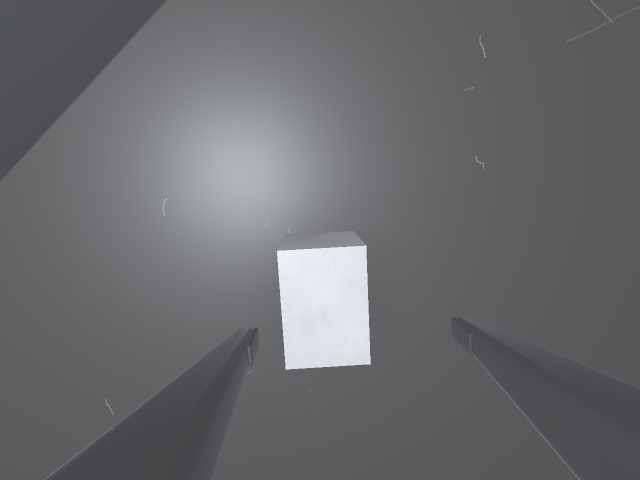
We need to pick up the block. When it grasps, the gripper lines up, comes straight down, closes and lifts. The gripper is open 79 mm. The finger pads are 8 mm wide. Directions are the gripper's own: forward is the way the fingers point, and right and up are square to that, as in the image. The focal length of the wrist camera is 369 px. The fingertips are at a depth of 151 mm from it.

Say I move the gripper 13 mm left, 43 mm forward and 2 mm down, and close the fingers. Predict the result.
It's held firmly, and lifts cleanly.

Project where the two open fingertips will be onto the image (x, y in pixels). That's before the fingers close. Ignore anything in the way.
[245, 308] and [396, 300]

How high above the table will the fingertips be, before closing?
41 mm
